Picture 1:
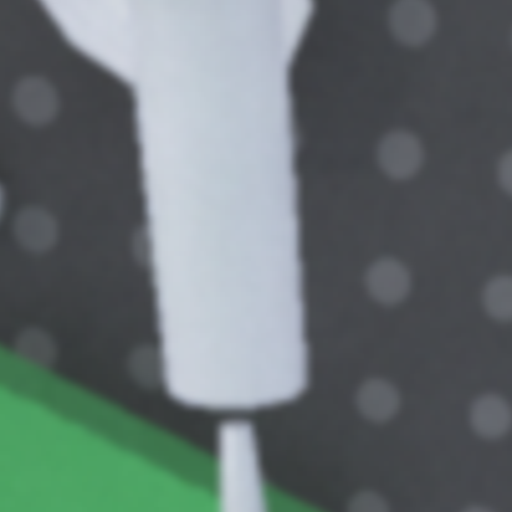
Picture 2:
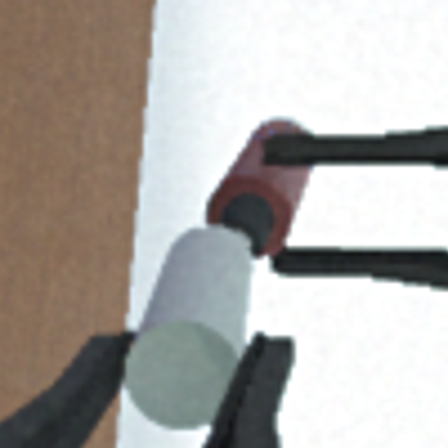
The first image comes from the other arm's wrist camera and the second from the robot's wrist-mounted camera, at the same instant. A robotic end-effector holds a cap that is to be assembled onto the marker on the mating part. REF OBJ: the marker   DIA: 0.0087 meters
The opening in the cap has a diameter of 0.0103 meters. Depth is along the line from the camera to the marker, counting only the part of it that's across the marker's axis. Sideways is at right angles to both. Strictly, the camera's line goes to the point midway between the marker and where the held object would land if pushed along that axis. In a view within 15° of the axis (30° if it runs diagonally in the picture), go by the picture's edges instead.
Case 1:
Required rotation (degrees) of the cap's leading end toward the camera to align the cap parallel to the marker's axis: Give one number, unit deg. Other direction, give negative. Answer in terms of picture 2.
3

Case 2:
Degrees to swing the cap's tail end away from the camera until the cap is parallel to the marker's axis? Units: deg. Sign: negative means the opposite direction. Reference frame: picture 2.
3

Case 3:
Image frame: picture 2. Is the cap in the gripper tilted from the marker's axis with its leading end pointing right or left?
left
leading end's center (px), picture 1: (237, 387)
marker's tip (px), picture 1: (235, 423)
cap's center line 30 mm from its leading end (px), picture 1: (208, 40)
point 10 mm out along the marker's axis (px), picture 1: (226, 315)
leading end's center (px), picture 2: (209, 268)
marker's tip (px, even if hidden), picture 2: (226, 263)
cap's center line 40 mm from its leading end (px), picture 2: (189, 352)
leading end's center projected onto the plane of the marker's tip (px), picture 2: (212, 262)
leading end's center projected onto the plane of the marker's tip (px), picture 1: (240, 419)

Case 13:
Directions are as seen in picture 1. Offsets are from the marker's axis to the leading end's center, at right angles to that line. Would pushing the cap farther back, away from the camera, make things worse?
Yes

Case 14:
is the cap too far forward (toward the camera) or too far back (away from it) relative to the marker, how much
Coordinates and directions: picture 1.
too far back, 1.9 mm
